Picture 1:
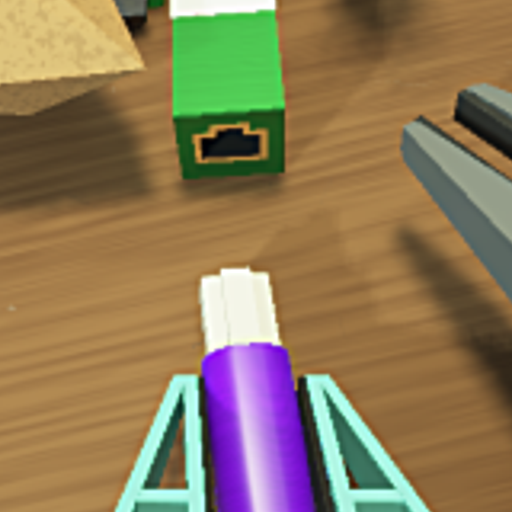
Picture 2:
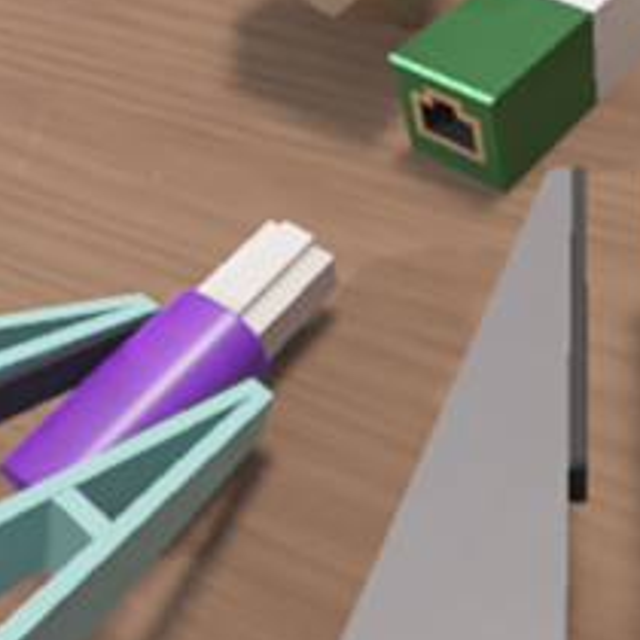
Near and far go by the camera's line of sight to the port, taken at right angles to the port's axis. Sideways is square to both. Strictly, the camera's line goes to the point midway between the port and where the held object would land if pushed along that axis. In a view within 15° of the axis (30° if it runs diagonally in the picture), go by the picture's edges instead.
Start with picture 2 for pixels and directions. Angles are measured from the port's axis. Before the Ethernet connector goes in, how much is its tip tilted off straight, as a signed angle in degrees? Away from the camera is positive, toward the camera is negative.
+3.5°
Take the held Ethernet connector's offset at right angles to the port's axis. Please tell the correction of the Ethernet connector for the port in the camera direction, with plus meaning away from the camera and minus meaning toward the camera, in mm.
-1 mm
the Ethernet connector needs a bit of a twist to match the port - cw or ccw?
ccw
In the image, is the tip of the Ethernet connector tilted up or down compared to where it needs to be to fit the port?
up
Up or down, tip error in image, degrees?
Up 3.3°
